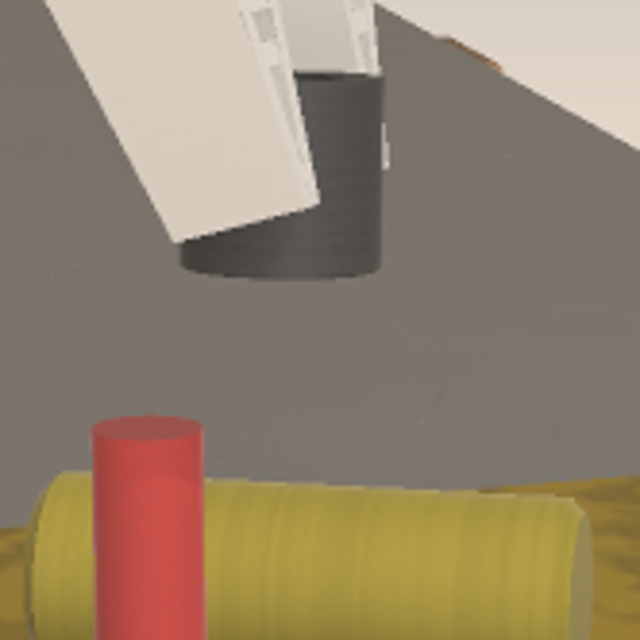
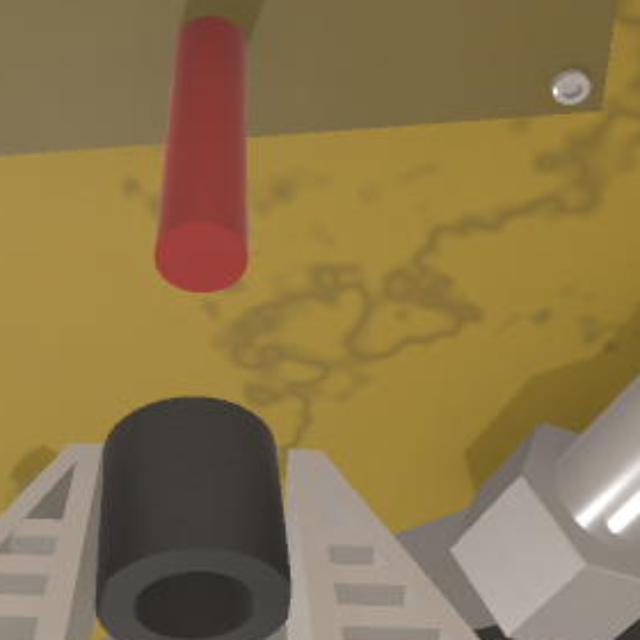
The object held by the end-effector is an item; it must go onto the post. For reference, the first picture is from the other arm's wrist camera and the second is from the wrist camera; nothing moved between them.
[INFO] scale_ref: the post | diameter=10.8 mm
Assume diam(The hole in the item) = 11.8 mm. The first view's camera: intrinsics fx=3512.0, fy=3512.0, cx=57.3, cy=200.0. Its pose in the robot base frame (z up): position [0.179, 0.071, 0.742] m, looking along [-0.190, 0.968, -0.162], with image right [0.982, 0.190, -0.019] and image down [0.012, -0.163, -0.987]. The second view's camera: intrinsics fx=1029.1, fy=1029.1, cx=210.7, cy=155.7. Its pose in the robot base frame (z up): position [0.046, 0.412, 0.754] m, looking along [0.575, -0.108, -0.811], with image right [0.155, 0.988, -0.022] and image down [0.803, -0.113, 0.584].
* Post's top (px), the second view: (201, 258)
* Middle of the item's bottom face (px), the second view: (189, 452)
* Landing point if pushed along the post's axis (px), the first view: (281, 438)
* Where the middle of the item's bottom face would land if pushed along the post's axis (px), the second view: (194, 342)
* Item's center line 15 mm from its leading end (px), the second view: (193, 578)

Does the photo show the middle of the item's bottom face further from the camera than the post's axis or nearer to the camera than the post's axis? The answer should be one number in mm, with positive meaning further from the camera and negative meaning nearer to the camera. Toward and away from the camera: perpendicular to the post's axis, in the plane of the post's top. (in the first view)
-5

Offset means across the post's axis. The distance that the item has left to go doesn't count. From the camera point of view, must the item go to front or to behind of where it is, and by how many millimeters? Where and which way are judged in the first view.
To behind, 5 mm
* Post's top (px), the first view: (147, 427)
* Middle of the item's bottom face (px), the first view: (279, 267)
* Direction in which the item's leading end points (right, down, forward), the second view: [-0.04, -0.59, 0.81]
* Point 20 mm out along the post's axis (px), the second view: (195, 392)

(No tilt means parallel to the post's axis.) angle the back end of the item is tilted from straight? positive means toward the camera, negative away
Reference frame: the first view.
-3°

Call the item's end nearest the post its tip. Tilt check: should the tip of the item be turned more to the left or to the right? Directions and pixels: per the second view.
right
